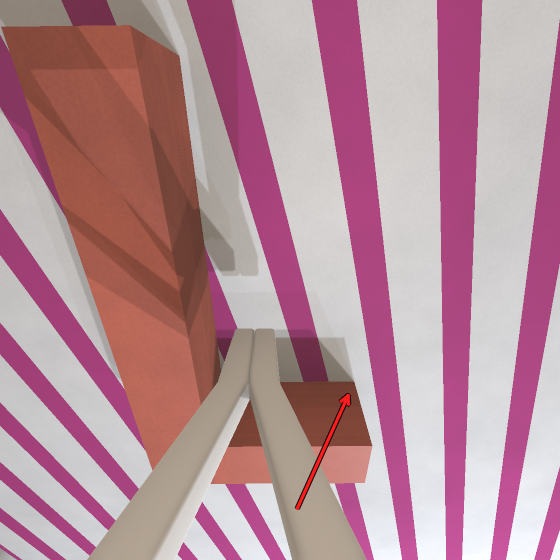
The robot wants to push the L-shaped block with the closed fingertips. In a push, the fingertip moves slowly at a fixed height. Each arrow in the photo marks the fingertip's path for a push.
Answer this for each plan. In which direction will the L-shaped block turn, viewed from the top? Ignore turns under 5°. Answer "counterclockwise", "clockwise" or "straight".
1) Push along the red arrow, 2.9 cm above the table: counterclockwise
